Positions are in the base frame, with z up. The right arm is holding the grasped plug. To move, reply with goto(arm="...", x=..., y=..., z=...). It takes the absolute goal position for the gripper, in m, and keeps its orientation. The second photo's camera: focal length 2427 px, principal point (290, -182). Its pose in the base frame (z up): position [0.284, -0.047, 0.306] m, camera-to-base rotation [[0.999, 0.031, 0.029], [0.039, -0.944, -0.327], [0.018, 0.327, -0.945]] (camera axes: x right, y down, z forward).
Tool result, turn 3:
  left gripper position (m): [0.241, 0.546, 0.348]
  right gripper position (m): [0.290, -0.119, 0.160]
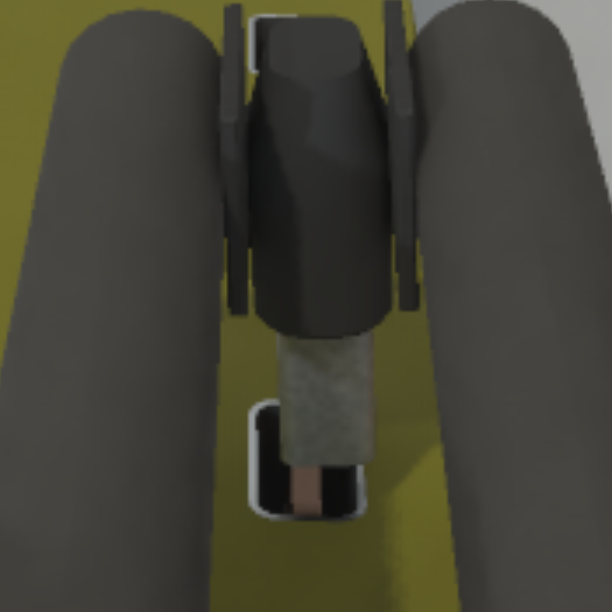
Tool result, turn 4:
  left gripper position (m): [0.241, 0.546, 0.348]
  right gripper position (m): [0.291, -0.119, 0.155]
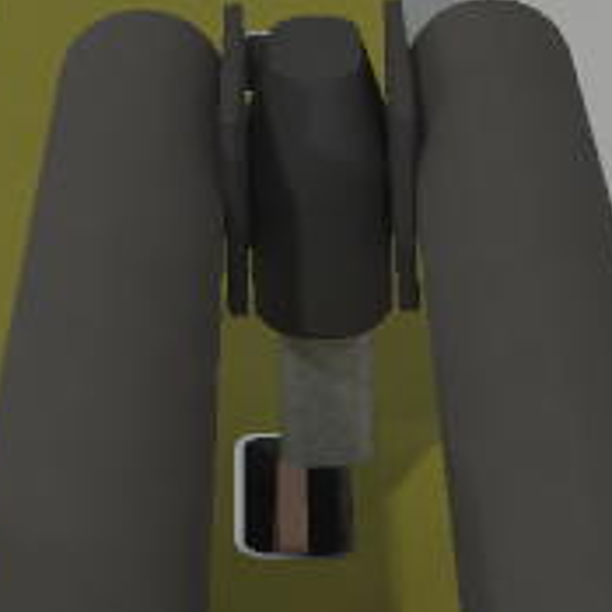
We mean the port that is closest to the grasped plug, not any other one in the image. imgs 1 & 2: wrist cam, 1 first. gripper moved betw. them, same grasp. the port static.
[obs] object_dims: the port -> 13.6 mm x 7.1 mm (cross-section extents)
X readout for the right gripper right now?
0.291 m
